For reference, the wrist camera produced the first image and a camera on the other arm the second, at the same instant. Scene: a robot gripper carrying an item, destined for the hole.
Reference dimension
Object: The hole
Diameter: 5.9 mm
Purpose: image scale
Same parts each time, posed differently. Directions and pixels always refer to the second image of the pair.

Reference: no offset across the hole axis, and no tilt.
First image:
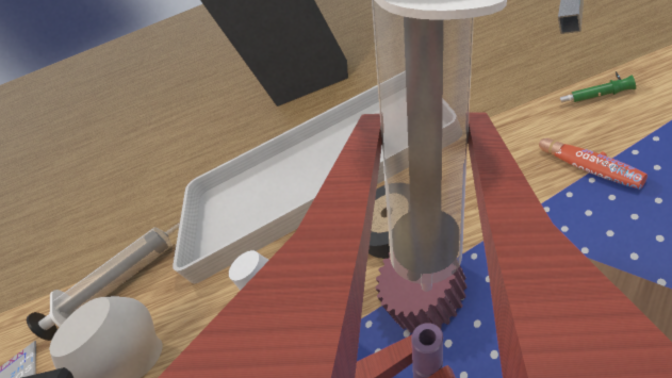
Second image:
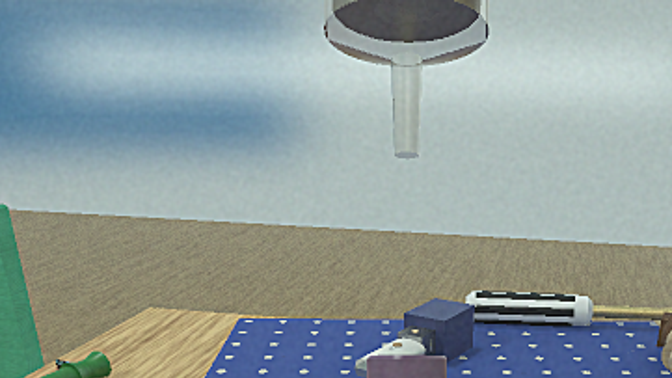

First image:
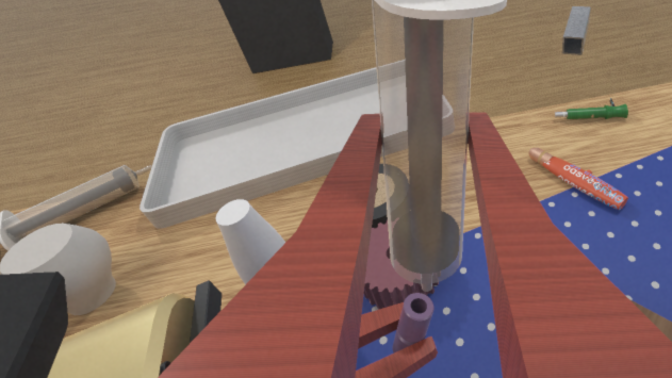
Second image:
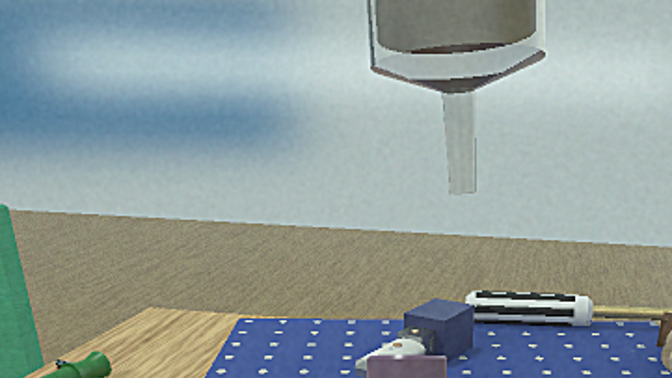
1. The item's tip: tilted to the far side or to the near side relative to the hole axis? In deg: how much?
Far side, 11°
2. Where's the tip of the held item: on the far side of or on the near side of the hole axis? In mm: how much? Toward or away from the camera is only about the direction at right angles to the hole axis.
Near side, 3.3 mm

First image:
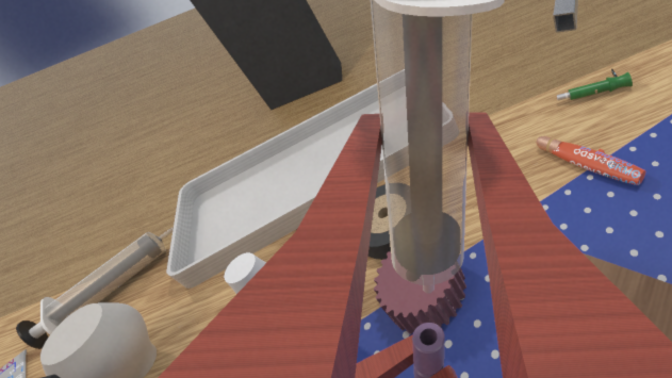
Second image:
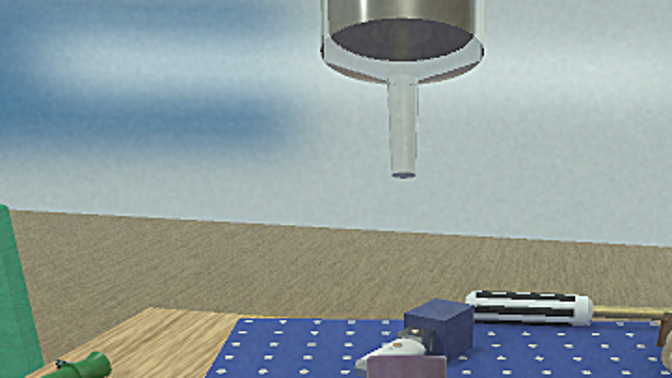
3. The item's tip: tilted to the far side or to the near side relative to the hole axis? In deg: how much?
0°
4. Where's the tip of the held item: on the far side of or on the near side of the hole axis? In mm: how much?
Far side, 0.4 mm

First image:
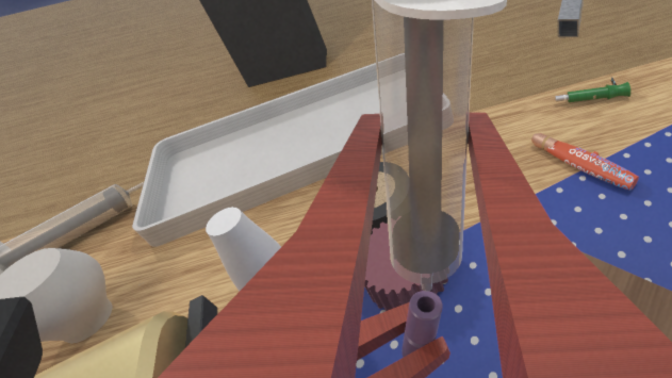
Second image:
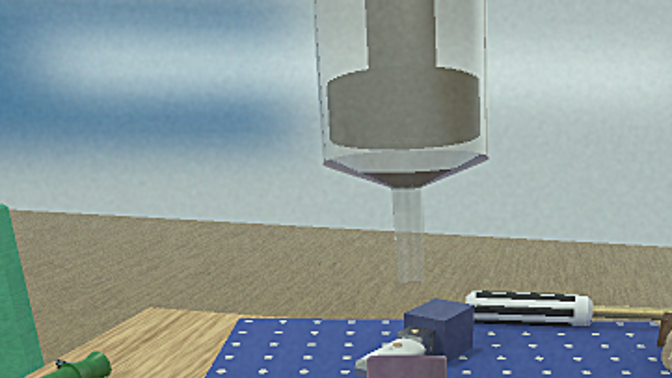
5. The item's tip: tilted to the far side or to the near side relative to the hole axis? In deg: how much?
Far side, 7°
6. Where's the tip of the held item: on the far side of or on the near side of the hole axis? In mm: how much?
Near side, 1.2 mm

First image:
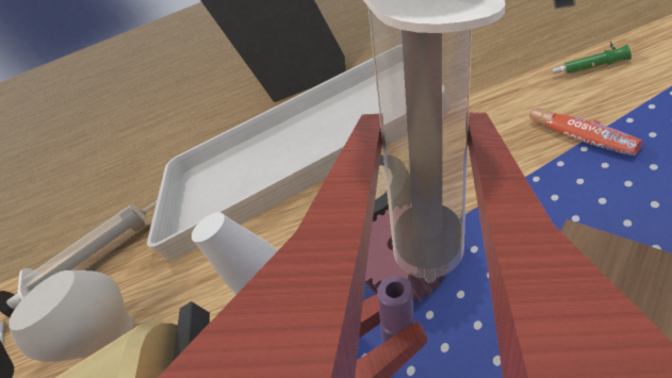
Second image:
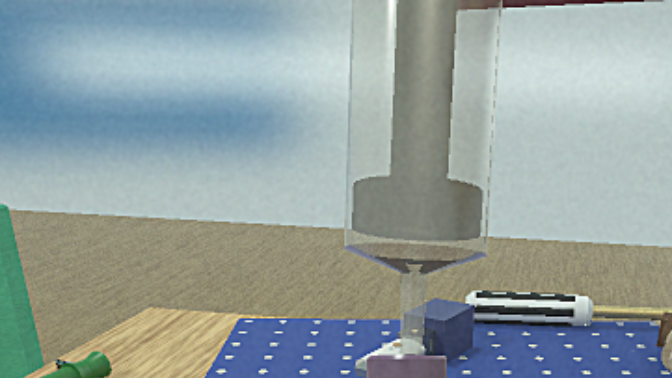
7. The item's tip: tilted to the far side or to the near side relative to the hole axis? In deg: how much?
Far side, 2°
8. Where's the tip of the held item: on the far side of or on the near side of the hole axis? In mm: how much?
Far side, 11.3 mm

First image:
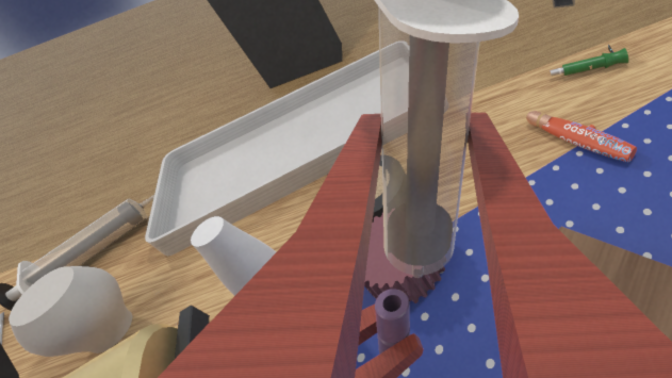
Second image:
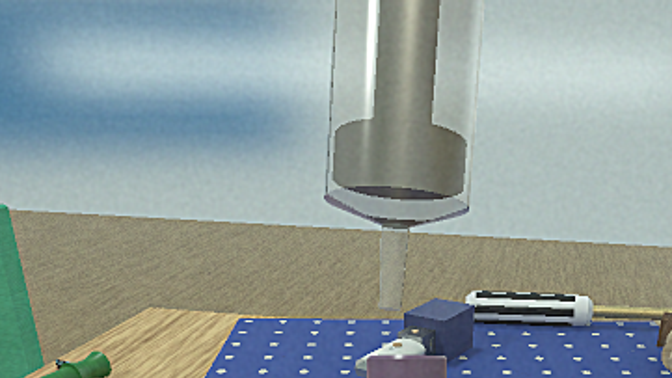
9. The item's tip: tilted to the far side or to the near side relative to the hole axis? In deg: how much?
Near side, 1°
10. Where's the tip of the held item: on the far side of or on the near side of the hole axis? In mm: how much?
Far side, 9.5 mm
